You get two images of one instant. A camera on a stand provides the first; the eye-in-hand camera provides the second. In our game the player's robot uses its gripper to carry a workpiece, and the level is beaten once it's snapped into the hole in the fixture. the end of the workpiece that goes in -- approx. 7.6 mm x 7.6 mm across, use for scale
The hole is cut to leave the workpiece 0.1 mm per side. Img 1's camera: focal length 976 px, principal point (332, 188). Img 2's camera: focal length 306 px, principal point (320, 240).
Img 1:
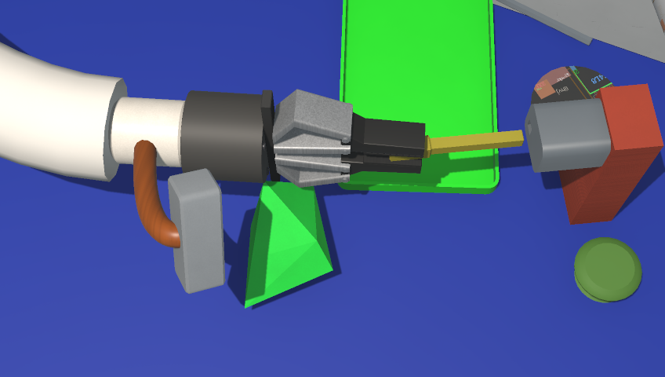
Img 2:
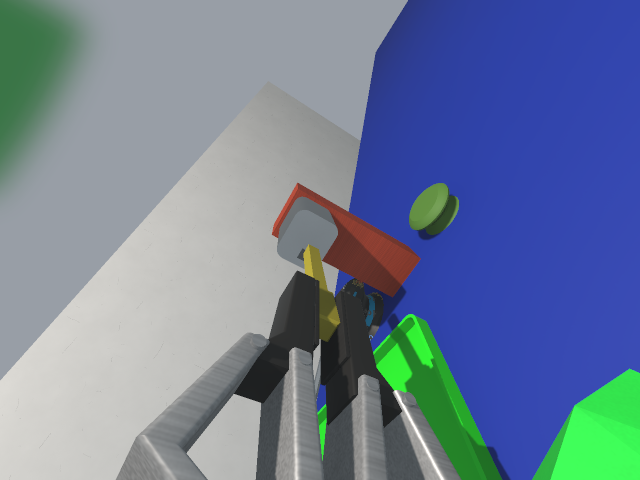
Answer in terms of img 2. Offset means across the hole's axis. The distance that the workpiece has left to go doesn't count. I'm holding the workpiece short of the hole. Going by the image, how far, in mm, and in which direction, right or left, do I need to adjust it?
4.7 mm, left
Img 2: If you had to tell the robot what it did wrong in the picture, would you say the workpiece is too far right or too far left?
I'd say it's too far right.
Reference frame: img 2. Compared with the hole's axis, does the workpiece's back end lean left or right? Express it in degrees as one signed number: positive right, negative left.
0
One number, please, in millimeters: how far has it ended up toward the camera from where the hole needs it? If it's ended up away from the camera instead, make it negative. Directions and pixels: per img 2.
+5.0 mm
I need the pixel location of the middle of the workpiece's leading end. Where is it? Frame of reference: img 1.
(522, 137)
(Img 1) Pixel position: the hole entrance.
(529, 127)
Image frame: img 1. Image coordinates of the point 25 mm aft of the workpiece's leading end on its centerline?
(483, 141)
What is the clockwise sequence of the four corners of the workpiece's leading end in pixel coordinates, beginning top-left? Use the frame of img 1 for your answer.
(522, 130), (524, 140), (522, 145), (520, 135)
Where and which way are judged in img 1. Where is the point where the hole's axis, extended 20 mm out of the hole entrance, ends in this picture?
(498, 129)
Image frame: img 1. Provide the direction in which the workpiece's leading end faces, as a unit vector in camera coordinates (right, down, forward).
[1.00, -0.09, 0.04]
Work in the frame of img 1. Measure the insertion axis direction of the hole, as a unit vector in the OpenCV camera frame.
[1.00, -0.09, 0.04]
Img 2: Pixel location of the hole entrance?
(304, 255)
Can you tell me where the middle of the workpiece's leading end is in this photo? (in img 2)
(311, 251)
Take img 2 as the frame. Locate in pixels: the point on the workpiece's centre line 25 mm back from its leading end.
(313, 266)
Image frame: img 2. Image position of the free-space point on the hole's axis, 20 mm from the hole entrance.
(305, 267)
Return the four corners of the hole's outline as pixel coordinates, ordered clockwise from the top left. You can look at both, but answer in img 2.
(302, 248), (312, 253), (306, 262), (296, 257)
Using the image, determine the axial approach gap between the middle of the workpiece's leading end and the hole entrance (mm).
5.8 mm
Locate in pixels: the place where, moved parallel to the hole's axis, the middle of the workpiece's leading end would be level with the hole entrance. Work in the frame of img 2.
(310, 247)
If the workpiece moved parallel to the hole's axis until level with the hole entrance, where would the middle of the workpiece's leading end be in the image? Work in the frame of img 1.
(531, 137)
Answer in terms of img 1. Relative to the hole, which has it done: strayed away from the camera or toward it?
toward
